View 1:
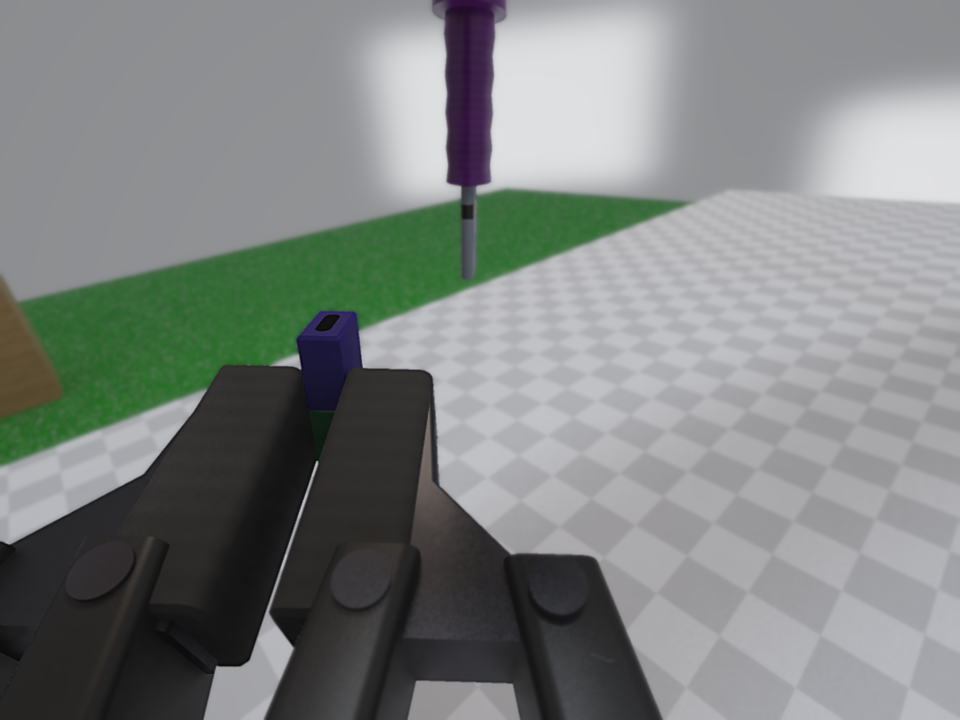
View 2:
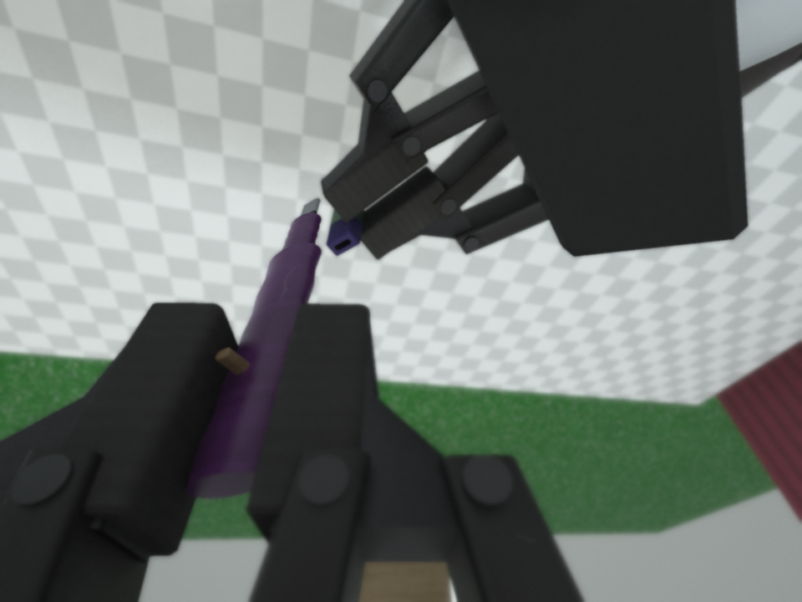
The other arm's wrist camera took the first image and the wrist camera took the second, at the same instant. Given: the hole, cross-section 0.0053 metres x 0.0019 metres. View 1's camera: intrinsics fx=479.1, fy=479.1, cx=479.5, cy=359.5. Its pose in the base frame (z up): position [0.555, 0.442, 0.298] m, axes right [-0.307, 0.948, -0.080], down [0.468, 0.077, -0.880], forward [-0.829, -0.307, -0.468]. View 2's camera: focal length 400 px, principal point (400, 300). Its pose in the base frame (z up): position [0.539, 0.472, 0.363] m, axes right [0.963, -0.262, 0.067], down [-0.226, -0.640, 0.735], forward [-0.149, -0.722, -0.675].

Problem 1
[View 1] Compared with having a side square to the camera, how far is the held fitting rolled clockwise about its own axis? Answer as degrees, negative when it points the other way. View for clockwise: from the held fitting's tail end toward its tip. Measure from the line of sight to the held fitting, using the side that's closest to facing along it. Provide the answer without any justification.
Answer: 5

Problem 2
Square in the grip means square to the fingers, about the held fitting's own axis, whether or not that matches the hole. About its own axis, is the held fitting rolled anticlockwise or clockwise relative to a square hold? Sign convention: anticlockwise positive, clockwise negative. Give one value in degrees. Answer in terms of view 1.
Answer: 30

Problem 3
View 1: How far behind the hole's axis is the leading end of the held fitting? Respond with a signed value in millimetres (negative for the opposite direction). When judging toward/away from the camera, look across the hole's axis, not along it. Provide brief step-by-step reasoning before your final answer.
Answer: View 1: tip at (468, 272), hole at (327, 322)
View 2: tip at (312, 202), hole at (342, 244)
Let g be the gap along the axis, d the offset away from view 1's camera, and s the offset to the right in view 1
s ≈ 15.6 mm
In view 1 it looks 3.5 mm out along the axis: 0.93 g + 0.37 d - 0.05 s = 3.5
In view 2 it looks -8.4 mm across the axis (right is positive): -0.54 d - 0.84 s = -8.4
Solving: g = 8.1 mm, d = -8.7 mm
So: -8.7

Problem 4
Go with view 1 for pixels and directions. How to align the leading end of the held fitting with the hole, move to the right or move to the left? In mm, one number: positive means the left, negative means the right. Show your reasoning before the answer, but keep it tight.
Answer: Tip at (468, 272), hole at (327, 322)
Gap along the axis ≈ 8.3 mm
Pushed straight in, it lands at (468, 345)
Its miss has a component of 138.0 px to the right
Scale that way ≈ 8.82 px/mm
Offset = 138.0 / 8.82 = 15.6 mm
So: 15.6
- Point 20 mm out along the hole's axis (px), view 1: (302, 139)
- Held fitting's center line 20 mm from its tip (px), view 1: (469, 37)
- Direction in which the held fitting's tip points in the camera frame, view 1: [-0.02, 0.89, 0.46]
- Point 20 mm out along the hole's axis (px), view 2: (334, 293)
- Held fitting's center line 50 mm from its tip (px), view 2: (255, 385)
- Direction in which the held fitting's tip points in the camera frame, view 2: [-0.01, -0.68, 0.73]
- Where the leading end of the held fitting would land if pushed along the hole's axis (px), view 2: (317, 185)
